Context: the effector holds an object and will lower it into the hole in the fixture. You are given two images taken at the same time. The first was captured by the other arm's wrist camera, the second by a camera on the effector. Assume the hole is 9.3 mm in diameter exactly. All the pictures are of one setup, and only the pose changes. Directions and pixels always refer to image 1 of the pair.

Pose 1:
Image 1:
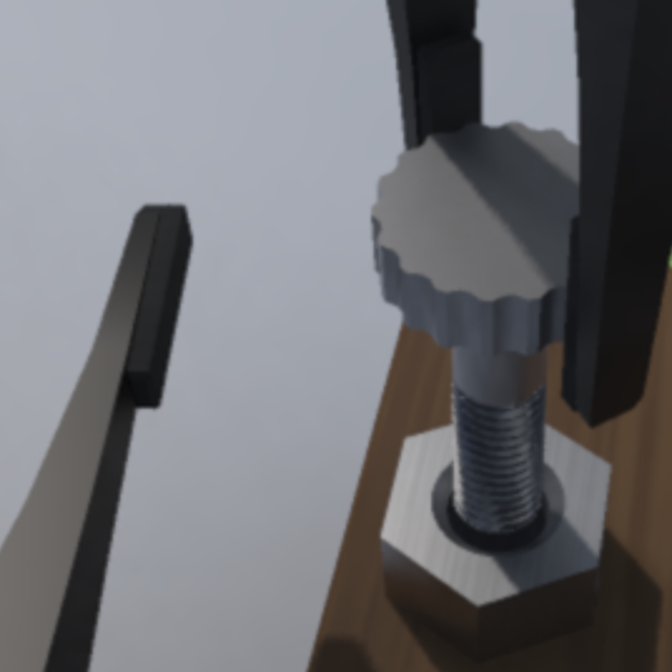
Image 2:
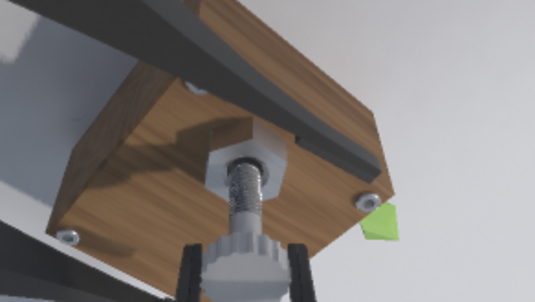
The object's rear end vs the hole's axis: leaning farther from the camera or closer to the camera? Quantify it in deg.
0°
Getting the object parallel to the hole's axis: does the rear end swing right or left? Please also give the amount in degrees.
0°
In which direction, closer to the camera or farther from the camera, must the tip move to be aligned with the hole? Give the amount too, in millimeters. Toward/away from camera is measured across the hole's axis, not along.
0 mm

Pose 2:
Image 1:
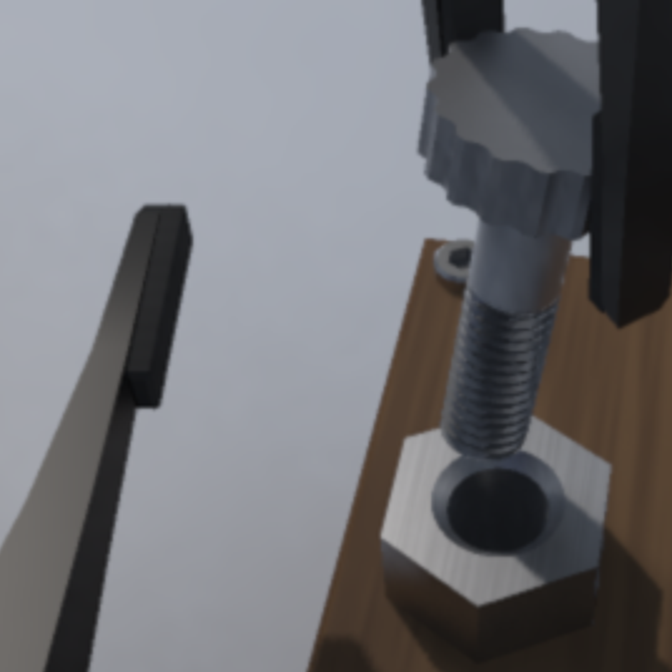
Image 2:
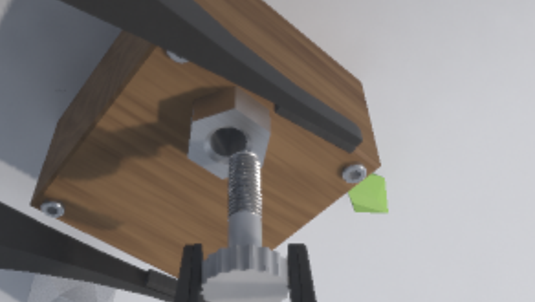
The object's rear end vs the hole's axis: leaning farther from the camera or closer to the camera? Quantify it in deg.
5° farther
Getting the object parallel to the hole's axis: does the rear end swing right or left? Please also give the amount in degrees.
8° left
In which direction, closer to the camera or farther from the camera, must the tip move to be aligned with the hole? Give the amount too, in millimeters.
4 mm closer

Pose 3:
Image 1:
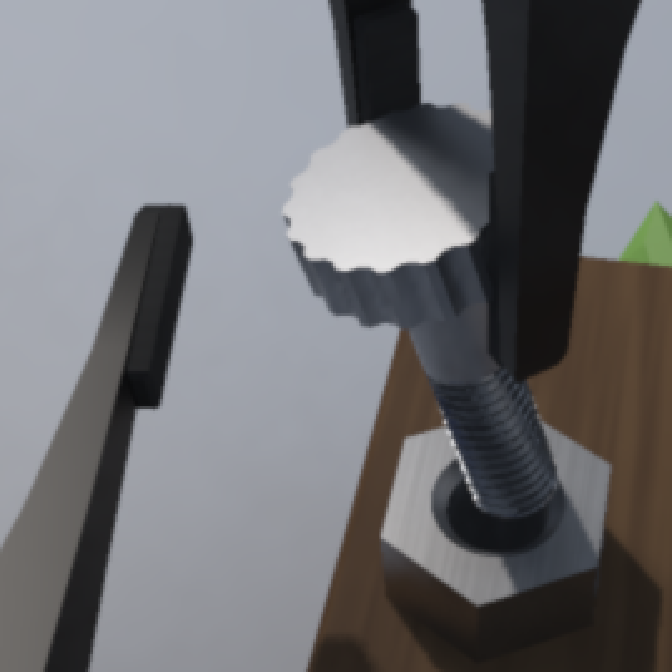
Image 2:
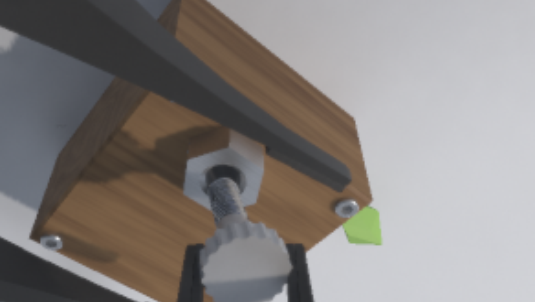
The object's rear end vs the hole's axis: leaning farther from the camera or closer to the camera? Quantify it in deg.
3° farther
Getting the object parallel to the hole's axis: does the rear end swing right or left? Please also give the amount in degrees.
14° right
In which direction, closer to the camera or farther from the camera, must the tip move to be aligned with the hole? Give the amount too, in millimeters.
1 mm closer

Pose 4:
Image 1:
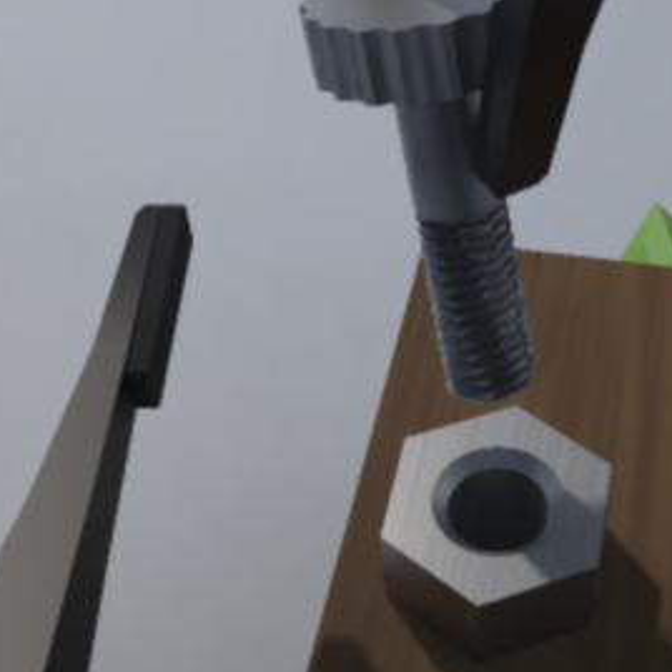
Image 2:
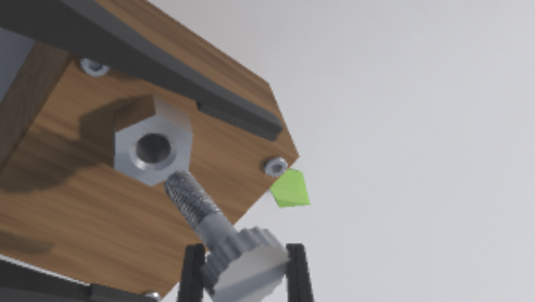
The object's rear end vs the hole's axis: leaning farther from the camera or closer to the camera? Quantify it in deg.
17° farther
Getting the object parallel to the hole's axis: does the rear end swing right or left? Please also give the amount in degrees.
9° right
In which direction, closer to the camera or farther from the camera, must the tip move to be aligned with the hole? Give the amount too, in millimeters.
5 mm closer
